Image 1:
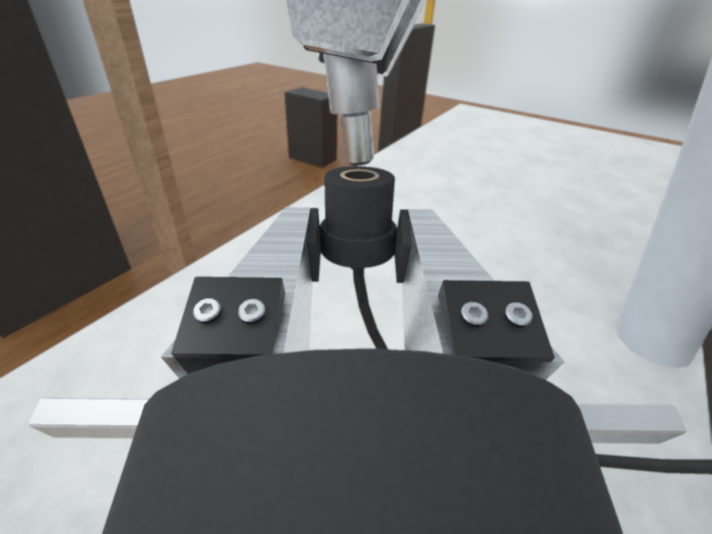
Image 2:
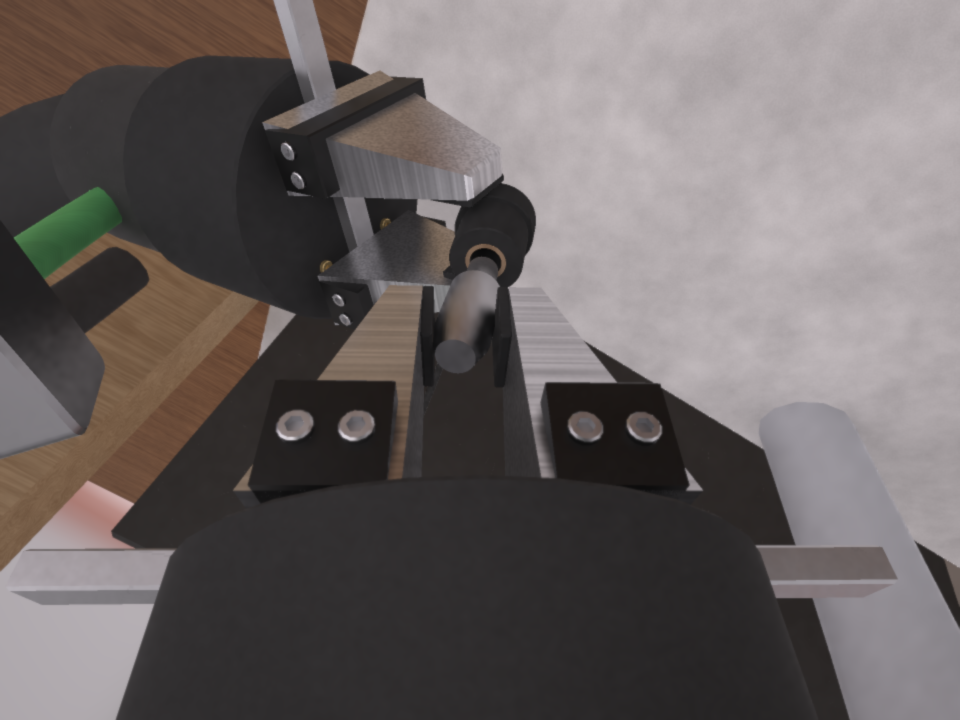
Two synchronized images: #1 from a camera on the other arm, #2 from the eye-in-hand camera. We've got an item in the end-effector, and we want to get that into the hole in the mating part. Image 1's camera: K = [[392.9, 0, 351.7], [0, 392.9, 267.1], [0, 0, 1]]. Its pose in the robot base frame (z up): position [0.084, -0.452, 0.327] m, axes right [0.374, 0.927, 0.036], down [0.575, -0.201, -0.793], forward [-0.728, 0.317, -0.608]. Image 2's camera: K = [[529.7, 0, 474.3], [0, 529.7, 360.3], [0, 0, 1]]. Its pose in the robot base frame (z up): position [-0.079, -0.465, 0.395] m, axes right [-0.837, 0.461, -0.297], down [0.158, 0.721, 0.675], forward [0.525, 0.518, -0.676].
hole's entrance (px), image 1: [359, 175]
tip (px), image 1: [360, 163]
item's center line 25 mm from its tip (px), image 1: [350, 62]
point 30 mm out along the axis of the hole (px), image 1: [362, 54]
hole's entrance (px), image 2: [485, 262]
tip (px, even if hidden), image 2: [483, 269]
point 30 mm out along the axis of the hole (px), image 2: [465, 333]
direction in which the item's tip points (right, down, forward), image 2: [0.16, -0.58, 0.80]
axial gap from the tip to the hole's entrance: 3.4 mm
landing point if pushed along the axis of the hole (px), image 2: [485, 262]
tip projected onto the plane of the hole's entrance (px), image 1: [359, 175]

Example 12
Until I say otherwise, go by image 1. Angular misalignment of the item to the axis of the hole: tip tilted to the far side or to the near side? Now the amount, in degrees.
near side, 1°

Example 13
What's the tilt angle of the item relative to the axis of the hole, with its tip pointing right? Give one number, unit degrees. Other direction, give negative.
7

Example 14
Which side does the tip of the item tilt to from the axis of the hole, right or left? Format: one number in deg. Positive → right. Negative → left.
7

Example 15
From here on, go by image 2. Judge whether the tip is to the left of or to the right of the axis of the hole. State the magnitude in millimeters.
0.0 mm
